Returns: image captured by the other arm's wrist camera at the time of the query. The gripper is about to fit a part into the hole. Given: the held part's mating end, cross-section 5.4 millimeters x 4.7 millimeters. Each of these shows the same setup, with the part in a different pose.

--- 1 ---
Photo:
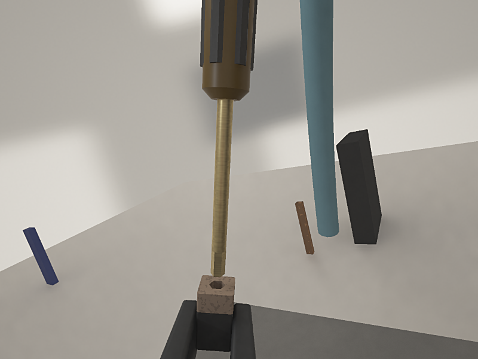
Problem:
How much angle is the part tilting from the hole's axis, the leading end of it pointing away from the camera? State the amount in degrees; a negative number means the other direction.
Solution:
0
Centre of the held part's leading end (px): [217, 274]
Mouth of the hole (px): [217, 284]
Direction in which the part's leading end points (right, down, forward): [-0.05, 0.98, 0.19]
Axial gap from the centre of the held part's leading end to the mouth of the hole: 4 mm

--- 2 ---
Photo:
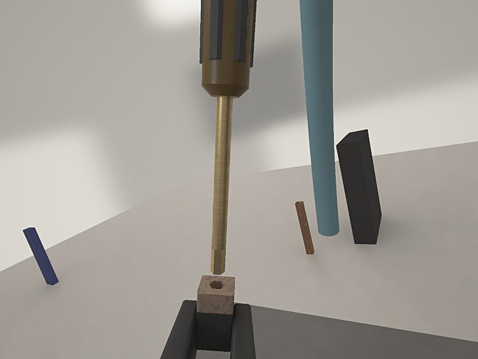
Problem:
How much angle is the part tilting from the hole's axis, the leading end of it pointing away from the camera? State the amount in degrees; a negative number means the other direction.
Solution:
0
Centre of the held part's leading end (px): [217, 271]
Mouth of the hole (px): [217, 284]
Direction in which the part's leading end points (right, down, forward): [-0.05, 0.98, 0.19]
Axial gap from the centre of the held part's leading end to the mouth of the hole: 5 mm

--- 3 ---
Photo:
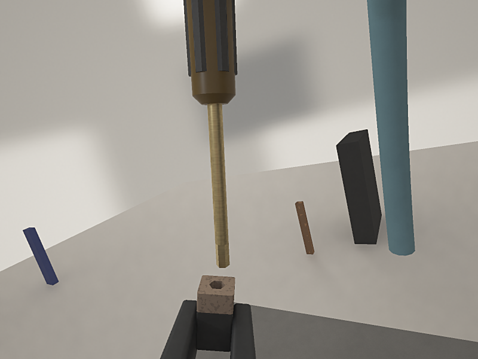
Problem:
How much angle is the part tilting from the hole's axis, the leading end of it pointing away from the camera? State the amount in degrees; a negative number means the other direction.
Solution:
0
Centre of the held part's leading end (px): [223, 265]
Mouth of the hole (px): [217, 284]
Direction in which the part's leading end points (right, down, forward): [0.04, 0.98, 0.19]
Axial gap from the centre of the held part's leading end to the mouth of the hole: 4 mm

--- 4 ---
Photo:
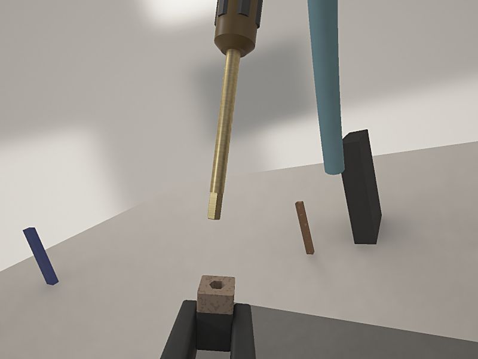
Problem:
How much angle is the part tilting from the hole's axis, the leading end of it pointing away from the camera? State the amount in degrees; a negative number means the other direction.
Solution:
-11
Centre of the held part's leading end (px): [213, 218]
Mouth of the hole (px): [217, 284]
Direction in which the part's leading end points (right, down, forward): [-0.12, 0.99, 0.00]
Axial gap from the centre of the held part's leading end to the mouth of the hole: 24 mm

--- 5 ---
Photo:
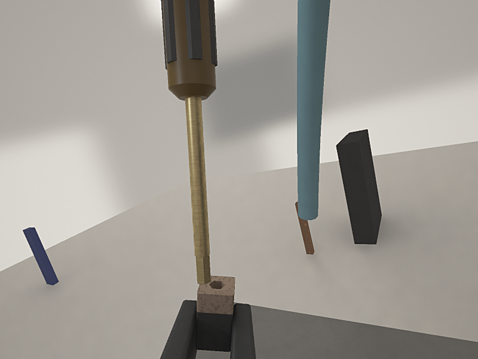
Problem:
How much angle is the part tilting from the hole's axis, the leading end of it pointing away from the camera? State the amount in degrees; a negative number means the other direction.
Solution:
-6
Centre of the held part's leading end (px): [203, 281]
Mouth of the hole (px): [217, 284]
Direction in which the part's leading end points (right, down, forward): [0.04, 0.99, 0.09]
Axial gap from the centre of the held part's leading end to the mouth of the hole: 5 mm

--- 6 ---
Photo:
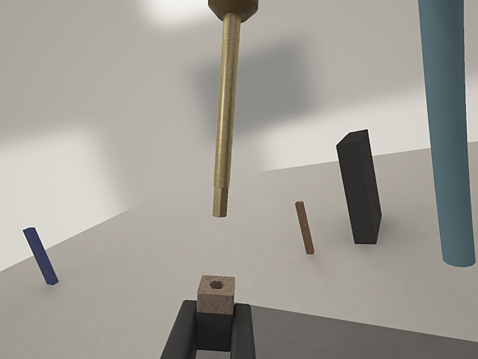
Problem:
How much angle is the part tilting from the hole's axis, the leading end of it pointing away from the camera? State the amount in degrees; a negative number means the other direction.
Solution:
-4
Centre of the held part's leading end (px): [219, 215]
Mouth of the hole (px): [217, 284]
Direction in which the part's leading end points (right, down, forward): [-0.07, 0.99, 0.12]
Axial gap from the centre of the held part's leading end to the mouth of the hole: 29 mm

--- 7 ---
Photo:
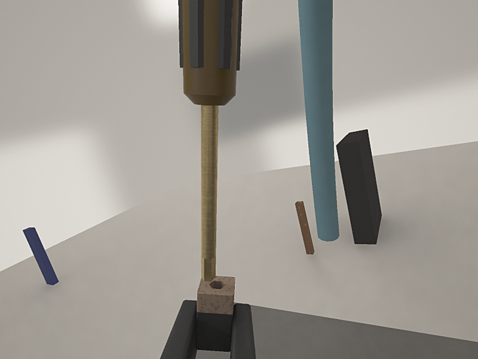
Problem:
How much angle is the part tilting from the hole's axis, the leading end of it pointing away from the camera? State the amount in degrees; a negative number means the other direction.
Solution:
8
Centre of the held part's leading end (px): [208, 277]
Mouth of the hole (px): [217, 284]
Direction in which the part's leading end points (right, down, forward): [-0.04, 0.95, 0.32]
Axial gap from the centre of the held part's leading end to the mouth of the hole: 3 mm

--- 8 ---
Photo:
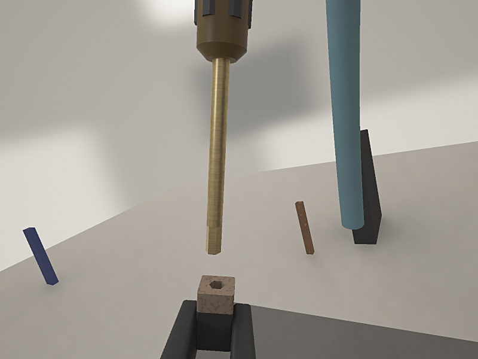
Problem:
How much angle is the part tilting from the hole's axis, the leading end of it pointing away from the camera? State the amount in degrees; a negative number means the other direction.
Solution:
-2
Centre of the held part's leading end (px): [213, 252]
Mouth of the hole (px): [217, 284]
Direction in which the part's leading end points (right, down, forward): [-0.06, 0.98, 0.16]
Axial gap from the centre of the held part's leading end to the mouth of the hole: 16 mm
